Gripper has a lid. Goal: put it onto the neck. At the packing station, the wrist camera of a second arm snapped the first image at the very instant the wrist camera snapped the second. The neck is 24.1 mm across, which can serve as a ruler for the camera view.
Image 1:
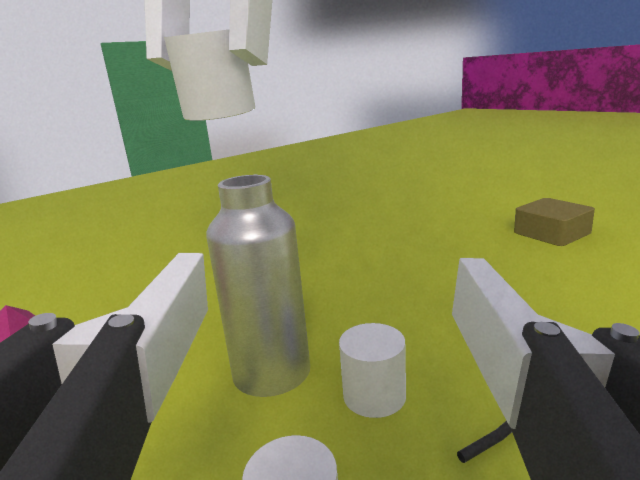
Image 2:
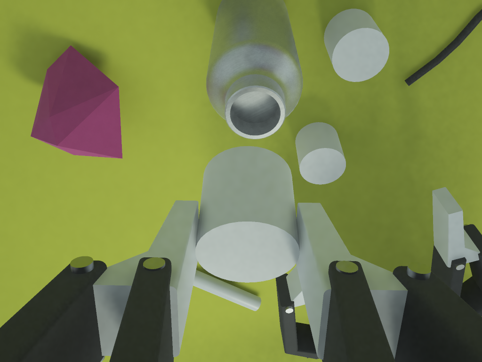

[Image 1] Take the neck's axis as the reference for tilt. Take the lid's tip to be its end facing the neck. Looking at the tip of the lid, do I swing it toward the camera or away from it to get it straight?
Toward
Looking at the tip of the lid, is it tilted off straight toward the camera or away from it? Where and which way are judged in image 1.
Away
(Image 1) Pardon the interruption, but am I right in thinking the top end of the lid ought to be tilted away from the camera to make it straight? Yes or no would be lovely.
Yes
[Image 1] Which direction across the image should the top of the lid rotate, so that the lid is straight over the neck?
Right
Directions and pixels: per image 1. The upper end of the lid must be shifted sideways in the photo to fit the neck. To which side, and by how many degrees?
Right, 3°
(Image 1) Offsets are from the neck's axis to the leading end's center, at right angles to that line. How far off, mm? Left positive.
6.0 mm
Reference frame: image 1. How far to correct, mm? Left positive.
-6.0 mm
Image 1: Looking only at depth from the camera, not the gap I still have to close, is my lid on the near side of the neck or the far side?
It's on the near side.
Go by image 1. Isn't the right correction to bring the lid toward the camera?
No
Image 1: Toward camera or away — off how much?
4.4 mm toward the camera.
